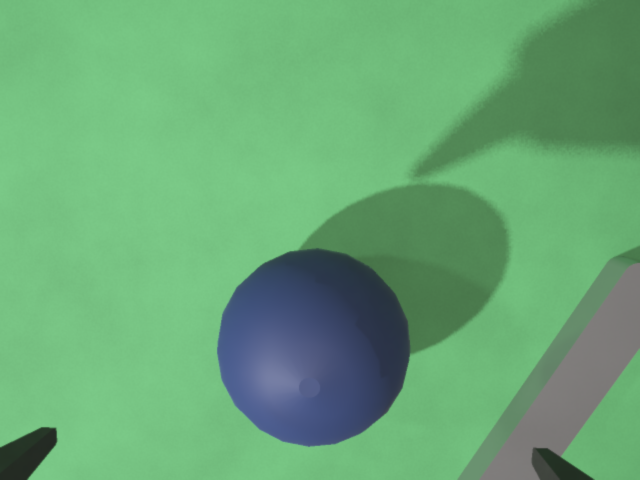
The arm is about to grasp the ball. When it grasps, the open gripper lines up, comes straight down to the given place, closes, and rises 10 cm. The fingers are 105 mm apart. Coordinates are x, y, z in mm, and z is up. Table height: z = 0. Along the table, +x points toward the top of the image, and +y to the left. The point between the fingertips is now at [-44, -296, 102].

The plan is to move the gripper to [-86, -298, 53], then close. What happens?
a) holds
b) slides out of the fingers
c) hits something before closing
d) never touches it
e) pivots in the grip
d

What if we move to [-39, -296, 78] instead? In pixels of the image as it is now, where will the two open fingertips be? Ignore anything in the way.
[103, 367] and [498, 382]

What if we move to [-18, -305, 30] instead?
[183, 253] and [481, 263]

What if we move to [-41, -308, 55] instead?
[171, 342] and [511, 355]
